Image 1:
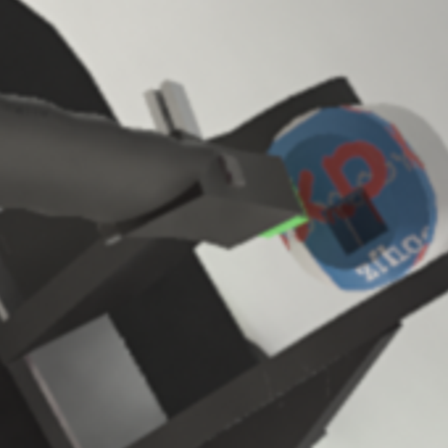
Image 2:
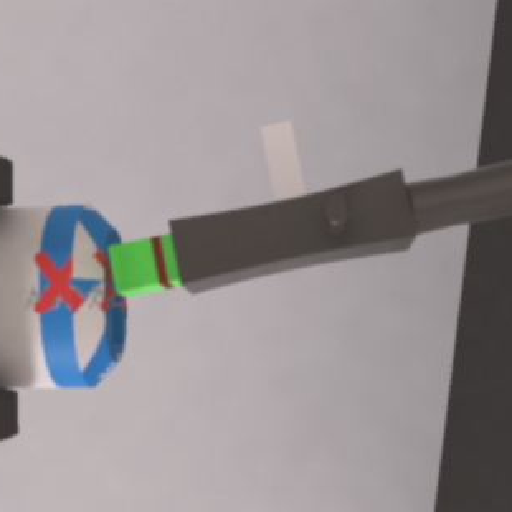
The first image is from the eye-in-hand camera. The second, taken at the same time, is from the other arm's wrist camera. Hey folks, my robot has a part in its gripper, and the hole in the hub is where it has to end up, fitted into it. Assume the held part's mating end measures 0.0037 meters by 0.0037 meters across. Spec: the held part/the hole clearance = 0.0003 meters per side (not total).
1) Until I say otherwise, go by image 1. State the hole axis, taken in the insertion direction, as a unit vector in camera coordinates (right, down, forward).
[0.40, -0.04, 0.91]
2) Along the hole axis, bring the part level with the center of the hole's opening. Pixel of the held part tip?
[285, 207]
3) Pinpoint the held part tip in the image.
[281, 208]
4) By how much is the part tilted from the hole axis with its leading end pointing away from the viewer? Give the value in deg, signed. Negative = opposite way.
-1.3
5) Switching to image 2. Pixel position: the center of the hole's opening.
[117, 320]
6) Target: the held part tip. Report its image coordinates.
[116, 272]
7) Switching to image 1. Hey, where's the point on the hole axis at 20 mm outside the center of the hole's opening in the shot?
[270, 249]
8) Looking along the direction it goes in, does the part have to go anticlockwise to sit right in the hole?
Yes
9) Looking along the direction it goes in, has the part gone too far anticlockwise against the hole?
No
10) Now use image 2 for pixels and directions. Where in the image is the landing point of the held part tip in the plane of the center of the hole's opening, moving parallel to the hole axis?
[104, 272]
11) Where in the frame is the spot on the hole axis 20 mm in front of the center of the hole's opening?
[360, 317]
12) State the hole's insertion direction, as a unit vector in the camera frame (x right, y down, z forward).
[-0.98, 0.02, 0.21]
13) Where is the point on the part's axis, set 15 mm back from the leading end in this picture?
[304, 232]
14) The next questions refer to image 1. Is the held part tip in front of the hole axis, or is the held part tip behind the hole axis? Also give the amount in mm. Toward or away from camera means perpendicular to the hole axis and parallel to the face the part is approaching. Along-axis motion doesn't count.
5.3 mm behind
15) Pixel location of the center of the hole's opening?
[354, 220]
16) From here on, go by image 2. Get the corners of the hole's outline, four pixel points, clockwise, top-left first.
[111, 295], [122, 295], [123, 344], [112, 346]
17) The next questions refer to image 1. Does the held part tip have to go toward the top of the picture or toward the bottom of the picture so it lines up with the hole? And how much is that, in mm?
2.7 mm down
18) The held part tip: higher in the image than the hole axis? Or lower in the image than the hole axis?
Higher
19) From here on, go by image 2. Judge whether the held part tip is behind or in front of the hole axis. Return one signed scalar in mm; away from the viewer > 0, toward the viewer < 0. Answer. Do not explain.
-4.4
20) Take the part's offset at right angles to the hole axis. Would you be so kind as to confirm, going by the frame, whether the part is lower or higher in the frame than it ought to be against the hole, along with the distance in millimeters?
Higher, 4.0 mm
